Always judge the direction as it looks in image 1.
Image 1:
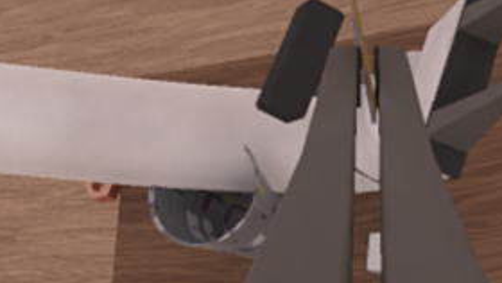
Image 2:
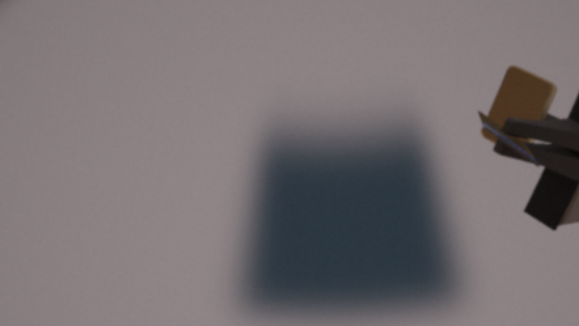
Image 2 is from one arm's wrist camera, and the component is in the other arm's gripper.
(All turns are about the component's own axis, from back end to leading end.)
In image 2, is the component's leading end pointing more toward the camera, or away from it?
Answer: Toward

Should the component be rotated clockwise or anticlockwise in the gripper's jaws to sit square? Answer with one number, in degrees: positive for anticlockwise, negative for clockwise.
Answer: -11
